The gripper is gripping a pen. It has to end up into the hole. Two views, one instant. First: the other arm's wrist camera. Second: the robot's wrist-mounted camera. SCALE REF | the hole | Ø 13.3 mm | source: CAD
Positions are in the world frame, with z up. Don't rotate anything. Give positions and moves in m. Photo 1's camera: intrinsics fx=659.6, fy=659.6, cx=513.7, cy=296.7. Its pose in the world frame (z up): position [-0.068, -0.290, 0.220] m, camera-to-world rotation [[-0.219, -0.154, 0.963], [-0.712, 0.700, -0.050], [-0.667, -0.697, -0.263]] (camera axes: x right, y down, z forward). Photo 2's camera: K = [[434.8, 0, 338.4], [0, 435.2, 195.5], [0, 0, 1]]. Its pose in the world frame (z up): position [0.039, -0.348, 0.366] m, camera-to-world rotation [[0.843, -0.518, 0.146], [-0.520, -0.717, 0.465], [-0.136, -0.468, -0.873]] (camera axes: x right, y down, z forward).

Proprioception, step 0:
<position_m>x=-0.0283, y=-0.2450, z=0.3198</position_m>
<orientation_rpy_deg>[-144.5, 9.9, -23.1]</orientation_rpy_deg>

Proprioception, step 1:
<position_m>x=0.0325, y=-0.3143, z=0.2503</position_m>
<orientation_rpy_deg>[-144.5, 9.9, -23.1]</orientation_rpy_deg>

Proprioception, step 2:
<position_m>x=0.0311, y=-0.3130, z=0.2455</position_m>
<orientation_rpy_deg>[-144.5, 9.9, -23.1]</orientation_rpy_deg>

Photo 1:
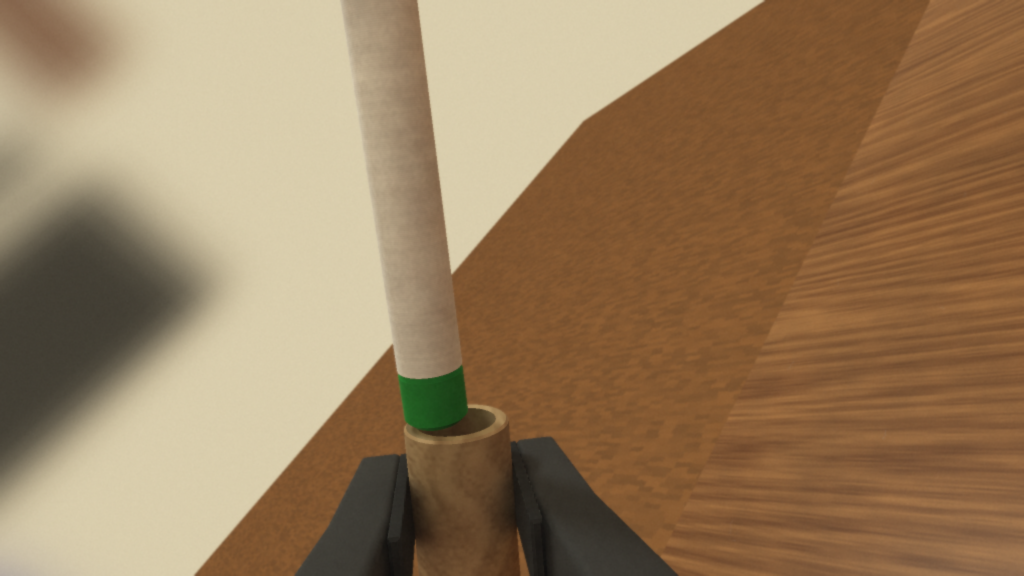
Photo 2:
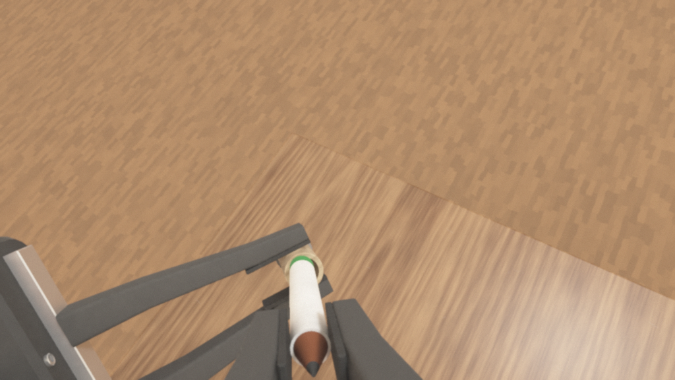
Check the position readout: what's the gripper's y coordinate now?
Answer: -0.3130

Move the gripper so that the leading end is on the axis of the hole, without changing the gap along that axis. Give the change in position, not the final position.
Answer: x=-0.0002, y=-0.0024, z=-0.0020

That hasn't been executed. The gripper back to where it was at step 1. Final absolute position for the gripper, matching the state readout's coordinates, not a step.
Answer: x=0.0325, y=-0.3143, z=0.2503

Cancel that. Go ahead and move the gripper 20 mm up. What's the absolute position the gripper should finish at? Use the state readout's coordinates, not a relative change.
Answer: x=0.0311, y=-0.3130, z=0.2655
